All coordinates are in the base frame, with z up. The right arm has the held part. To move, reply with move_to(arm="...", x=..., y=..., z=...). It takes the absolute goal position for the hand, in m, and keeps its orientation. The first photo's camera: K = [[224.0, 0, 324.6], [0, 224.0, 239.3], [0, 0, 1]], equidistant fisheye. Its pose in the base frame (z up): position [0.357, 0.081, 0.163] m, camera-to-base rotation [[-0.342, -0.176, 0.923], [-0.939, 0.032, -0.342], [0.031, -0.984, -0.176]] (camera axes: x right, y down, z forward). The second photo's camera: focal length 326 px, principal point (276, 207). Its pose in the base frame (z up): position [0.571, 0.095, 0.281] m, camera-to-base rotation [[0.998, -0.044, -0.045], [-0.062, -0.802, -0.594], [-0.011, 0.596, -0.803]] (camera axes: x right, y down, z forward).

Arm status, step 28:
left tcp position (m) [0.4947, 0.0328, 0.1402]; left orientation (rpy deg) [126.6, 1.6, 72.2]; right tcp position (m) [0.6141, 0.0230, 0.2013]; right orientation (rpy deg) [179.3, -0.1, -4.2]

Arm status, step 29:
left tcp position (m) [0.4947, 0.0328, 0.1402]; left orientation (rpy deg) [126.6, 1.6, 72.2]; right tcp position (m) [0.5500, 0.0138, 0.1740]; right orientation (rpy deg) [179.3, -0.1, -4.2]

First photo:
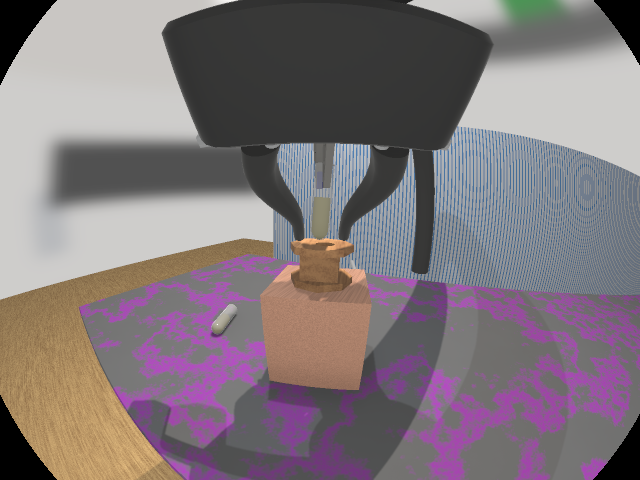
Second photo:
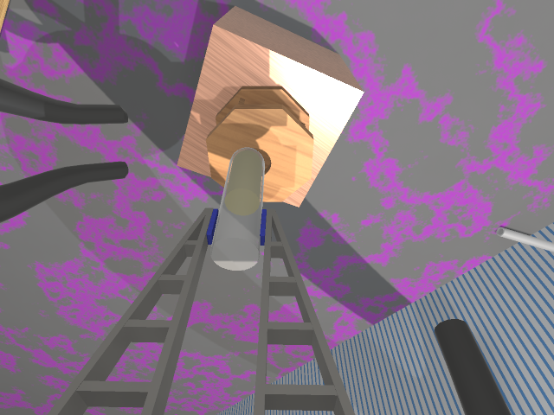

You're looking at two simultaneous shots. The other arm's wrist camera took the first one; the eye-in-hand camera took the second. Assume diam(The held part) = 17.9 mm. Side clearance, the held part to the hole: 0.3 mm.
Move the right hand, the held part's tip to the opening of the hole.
move_to(arm="right", x=0.5521, y=0.0070, z=0.1692)
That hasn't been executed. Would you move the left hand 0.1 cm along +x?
move_to(arm="left", x=0.4957, y=0.0328, z=0.1402)
